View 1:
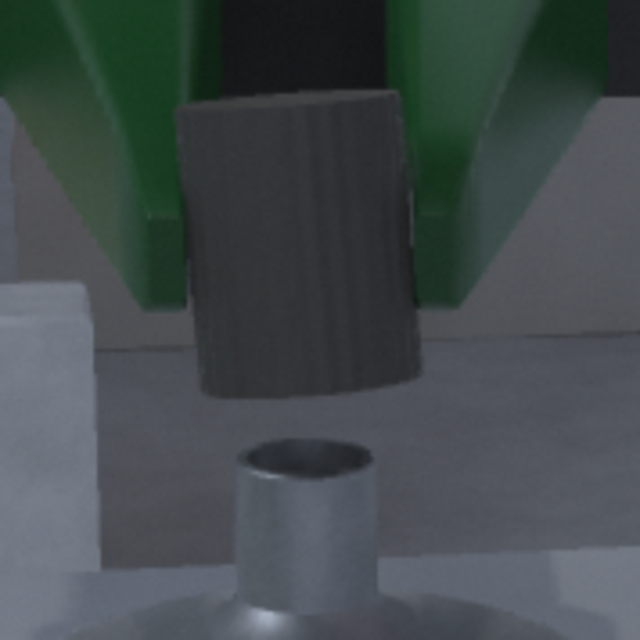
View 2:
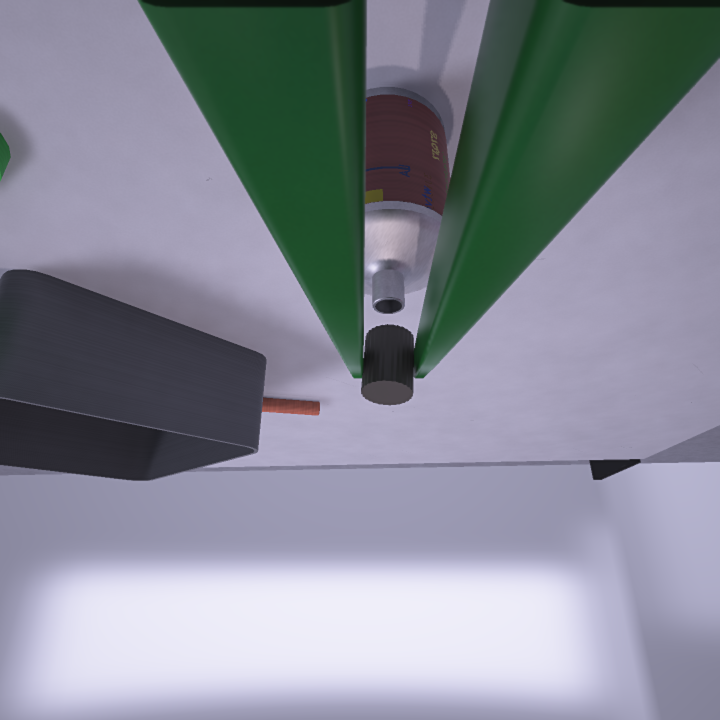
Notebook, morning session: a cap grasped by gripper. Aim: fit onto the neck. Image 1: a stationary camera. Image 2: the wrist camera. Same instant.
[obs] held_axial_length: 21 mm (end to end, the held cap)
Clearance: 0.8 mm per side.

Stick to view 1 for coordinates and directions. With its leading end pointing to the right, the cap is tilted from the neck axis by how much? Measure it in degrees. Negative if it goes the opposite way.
4

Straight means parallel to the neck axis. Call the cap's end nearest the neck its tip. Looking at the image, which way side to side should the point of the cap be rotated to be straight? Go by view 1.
Left

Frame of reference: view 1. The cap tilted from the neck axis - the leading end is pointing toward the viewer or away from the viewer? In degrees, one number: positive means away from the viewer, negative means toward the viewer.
-8

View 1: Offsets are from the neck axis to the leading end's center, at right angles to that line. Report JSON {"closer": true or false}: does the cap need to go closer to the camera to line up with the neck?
{"closer": false}

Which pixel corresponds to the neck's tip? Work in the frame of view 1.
(305, 457)

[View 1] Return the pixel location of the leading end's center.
(312, 382)

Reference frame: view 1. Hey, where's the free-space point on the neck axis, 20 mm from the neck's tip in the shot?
(301, 197)

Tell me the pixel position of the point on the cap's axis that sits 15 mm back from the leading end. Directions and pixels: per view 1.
(293, 177)

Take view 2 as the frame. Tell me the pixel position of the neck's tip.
(388, 306)

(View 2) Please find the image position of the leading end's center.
(389, 338)

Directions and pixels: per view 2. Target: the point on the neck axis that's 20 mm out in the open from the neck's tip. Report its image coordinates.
(390, 362)

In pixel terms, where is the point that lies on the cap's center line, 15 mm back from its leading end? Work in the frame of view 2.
(387, 377)

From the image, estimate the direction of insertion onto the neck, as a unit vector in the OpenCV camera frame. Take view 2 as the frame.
[0.00, -0.91, 0.41]

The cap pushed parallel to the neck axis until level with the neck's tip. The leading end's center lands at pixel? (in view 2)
(389, 317)

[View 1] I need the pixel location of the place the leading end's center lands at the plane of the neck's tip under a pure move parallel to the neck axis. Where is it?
(313, 486)
